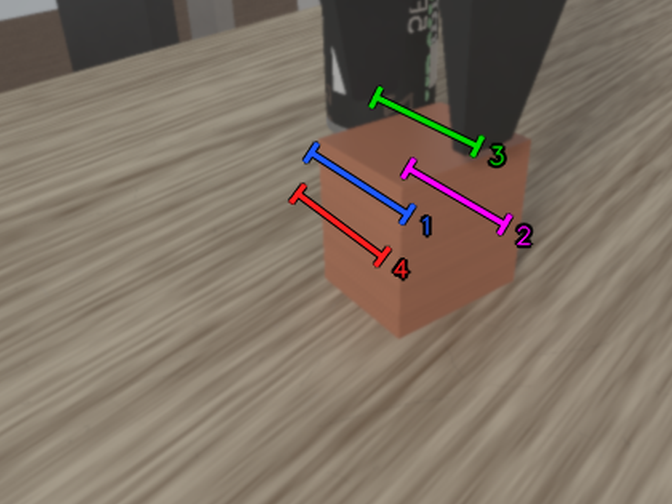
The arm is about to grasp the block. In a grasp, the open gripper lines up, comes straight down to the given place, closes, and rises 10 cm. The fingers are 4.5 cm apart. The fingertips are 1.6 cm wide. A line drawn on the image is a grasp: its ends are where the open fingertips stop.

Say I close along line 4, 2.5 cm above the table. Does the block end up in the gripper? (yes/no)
no
